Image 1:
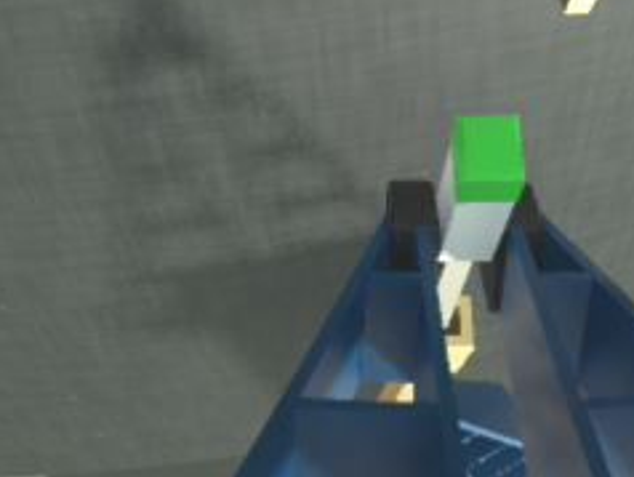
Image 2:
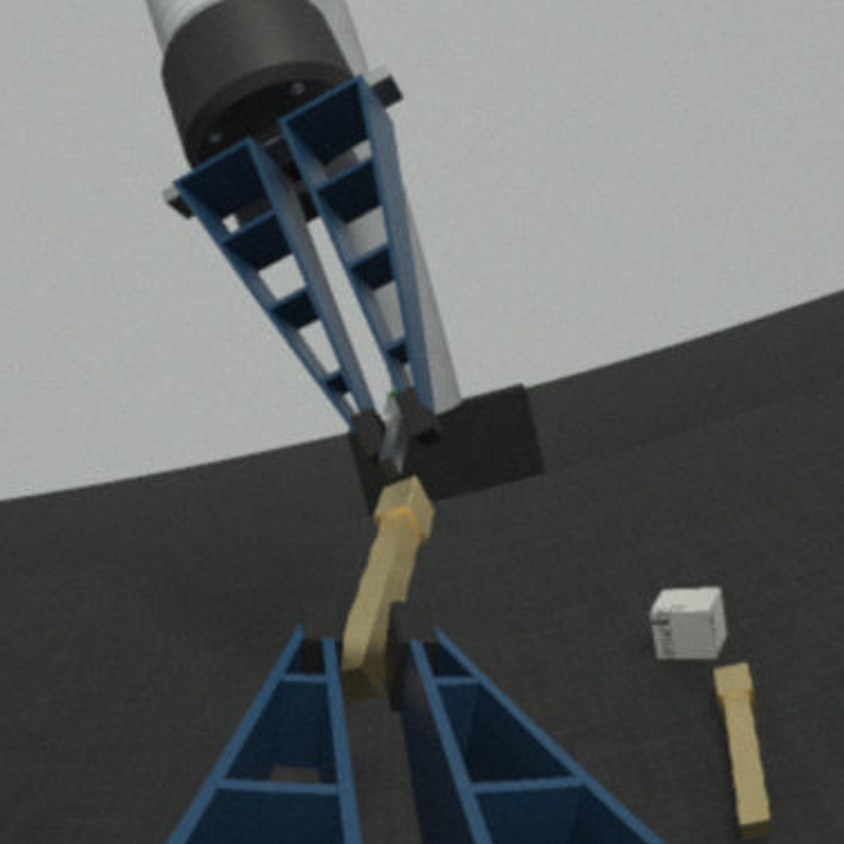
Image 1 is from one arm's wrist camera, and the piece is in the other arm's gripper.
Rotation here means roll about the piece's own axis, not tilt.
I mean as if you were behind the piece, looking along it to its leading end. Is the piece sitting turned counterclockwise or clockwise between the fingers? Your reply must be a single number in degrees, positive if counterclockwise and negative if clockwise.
32.3
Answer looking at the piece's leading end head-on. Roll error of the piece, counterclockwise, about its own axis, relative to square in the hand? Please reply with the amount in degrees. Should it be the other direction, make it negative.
-32.3
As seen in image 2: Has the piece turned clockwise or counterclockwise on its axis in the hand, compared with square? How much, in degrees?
32.3° counterclockwise
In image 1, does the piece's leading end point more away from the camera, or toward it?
Toward
